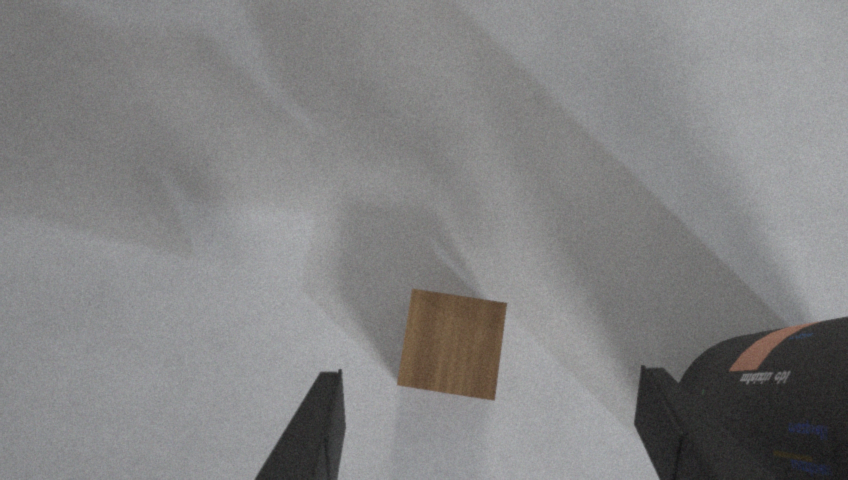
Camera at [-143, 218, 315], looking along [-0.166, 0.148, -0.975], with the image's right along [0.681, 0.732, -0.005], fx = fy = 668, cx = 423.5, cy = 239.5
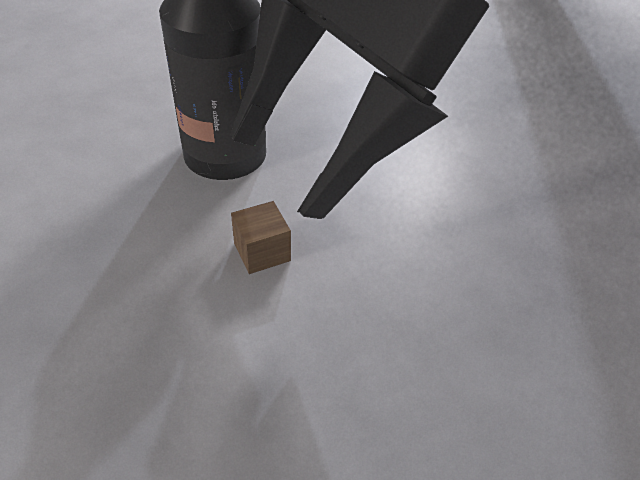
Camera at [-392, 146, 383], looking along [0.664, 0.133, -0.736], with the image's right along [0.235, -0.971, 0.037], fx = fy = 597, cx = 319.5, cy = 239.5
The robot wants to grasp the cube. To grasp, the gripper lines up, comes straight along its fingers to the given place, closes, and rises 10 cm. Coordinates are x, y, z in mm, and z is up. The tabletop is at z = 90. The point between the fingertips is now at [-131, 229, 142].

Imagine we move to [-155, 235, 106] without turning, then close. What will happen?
It's held firmly, and lifts cleanly.

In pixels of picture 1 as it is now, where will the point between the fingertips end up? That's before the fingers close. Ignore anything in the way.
[441, 323]
